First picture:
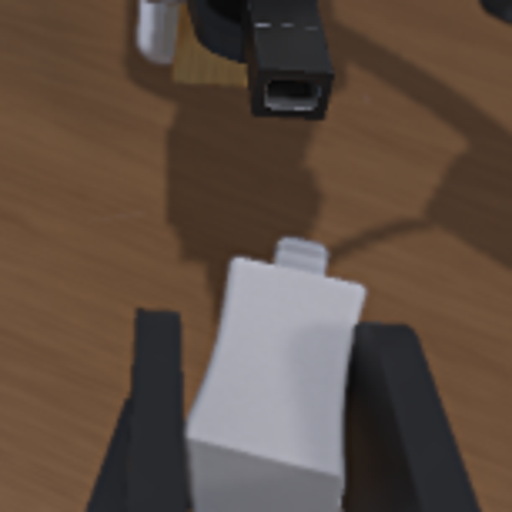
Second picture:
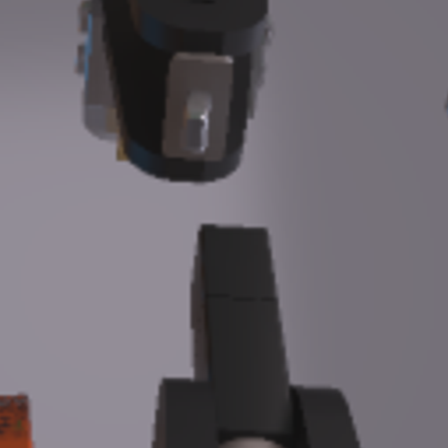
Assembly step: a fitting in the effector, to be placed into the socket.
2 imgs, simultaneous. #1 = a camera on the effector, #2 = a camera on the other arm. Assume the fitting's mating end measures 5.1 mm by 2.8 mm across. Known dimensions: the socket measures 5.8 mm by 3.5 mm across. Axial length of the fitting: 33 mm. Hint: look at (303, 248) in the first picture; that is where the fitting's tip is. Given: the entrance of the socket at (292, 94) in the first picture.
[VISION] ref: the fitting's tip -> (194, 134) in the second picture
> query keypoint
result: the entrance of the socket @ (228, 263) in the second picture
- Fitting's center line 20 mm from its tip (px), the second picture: (199, 87)
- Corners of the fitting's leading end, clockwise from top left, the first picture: (286, 236), (323, 244), (319, 260), (283, 252)
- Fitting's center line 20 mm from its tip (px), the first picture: (275, 378)
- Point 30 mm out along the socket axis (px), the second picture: (213, 106)
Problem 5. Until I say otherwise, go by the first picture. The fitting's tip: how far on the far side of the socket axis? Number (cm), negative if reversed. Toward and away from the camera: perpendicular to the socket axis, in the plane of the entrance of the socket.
0.20
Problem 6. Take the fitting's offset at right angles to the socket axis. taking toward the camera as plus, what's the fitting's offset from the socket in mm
-2.0 mm
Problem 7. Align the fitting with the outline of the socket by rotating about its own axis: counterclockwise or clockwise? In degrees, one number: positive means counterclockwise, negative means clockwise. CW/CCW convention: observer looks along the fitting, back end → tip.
1
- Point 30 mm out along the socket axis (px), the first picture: (321, 266)
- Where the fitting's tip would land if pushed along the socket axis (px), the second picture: (202, 268)
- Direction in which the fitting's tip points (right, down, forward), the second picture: [-0.10, 0.43, -0.90]
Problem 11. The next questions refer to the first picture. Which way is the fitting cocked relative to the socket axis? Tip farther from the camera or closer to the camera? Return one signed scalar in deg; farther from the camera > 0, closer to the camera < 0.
9
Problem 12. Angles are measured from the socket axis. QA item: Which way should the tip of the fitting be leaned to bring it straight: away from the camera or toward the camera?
The tip should be leaned 9° toward the camera.
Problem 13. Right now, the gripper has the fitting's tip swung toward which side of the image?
Right
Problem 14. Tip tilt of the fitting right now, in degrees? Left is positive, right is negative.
-11°
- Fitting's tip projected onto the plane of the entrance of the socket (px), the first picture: (282, 111)
